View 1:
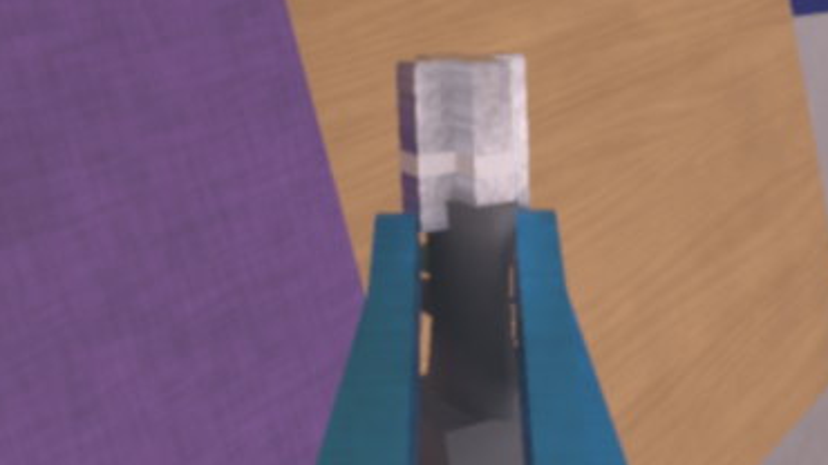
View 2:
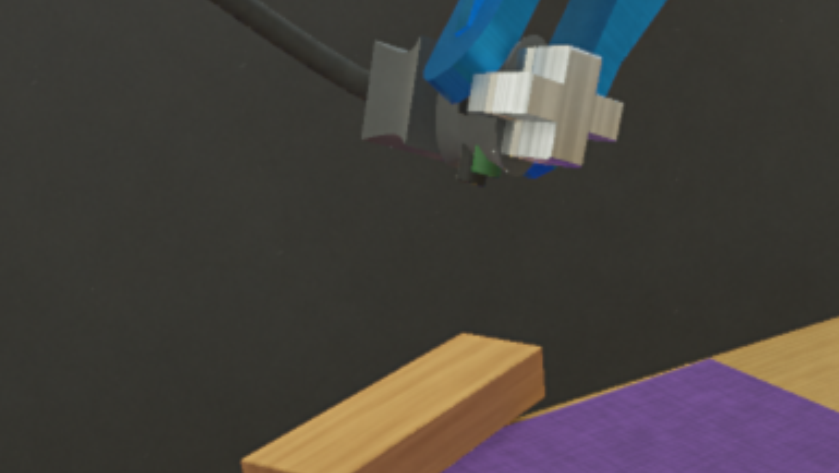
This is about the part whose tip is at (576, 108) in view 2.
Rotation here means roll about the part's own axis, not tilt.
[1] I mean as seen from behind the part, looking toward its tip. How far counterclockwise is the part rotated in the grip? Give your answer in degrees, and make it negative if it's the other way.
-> -28

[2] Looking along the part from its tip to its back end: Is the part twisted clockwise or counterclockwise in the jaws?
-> counterclockwise
